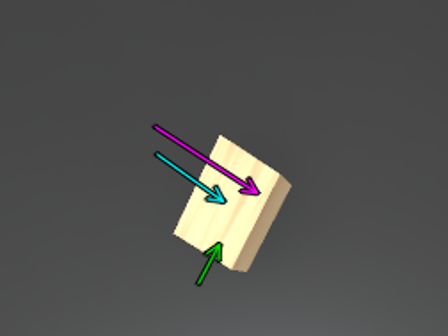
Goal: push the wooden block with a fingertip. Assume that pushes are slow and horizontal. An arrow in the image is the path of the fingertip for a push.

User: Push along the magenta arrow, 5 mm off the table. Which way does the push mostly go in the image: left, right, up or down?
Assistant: right

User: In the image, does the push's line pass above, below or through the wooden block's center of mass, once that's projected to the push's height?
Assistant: Above it

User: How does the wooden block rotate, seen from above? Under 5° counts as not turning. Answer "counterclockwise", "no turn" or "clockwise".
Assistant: clockwise
